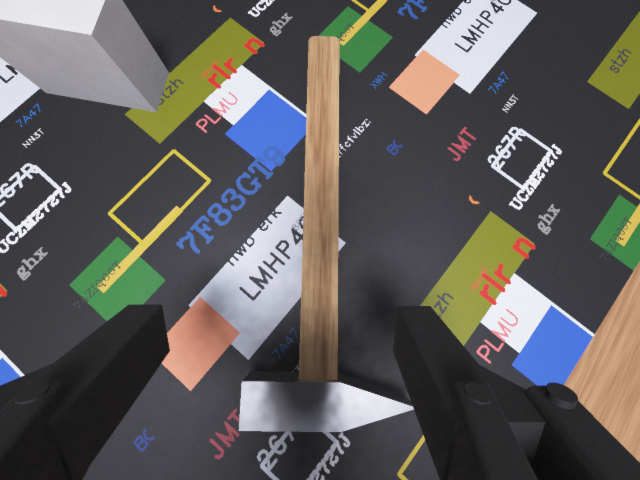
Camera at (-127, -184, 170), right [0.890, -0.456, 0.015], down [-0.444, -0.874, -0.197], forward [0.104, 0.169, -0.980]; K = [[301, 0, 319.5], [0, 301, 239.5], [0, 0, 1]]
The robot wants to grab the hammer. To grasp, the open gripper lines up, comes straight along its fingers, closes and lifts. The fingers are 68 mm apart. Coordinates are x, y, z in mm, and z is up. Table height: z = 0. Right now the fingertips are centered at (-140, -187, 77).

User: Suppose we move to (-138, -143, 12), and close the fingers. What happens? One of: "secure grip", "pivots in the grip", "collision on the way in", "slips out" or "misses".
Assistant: collision on the way in
